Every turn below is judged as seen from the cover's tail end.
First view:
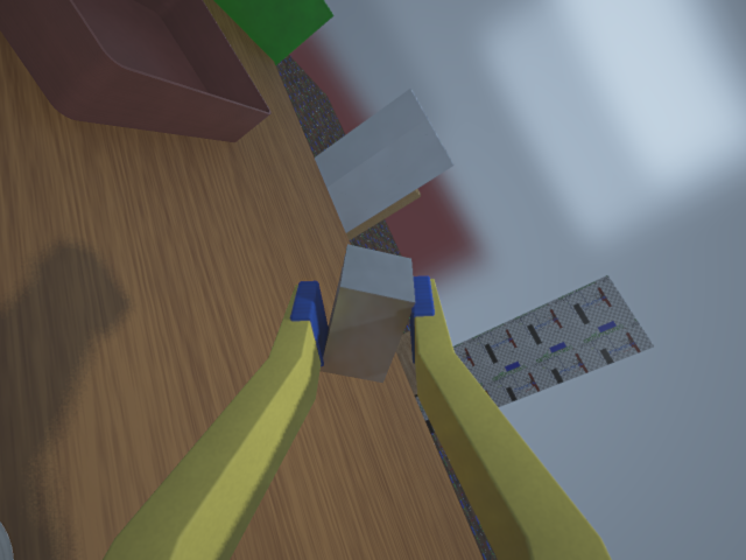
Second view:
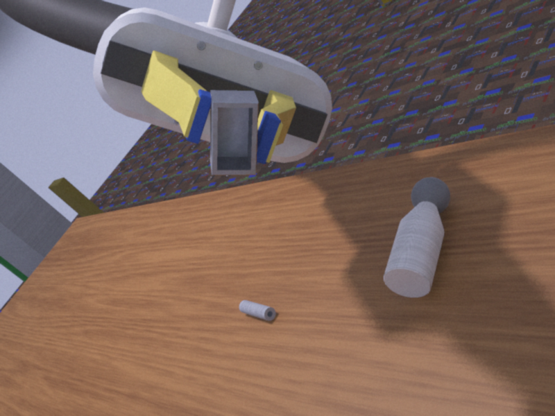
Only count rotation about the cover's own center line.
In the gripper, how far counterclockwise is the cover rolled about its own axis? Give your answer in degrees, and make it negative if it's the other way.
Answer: -18
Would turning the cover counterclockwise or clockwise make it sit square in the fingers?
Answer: Counterclockwise
